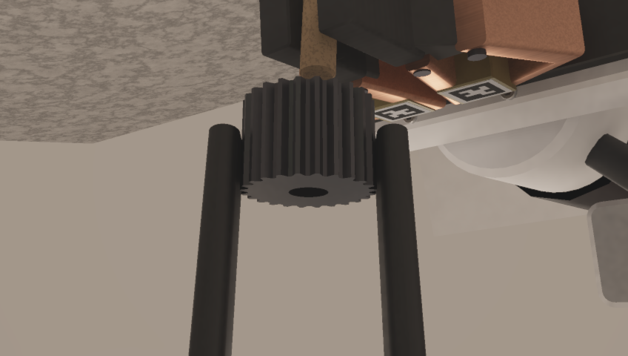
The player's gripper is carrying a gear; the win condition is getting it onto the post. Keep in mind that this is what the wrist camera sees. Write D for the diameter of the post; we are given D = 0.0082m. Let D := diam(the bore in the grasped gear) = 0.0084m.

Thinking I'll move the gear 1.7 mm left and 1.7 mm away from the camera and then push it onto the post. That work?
Not yet. That move goes the wrong way. Swing the gear's rear end 2 degrees left, pivoting on its leading end. Shift the gear 1.7 mm right and 1.7 mm away from the camera. Then guide it straight on.
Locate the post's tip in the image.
[317, 76]
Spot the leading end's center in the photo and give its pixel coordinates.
[308, 104]
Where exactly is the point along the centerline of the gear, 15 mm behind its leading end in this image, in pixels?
[308, 170]
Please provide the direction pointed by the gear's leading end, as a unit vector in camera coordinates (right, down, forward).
[0.00, -0.96, 0.27]
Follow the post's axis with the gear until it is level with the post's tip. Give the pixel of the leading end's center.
[310, 72]
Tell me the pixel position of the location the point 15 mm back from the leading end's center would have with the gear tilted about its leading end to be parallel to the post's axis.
[305, 169]
